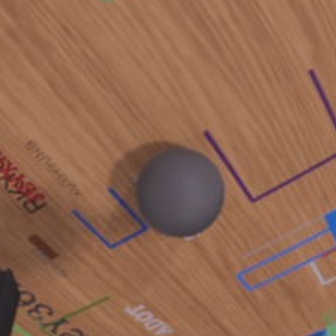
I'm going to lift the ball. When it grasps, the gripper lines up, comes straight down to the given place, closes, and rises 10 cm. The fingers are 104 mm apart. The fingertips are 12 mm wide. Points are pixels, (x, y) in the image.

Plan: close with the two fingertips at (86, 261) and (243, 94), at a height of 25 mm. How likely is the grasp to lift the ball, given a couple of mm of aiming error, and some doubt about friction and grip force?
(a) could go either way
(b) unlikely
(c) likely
a
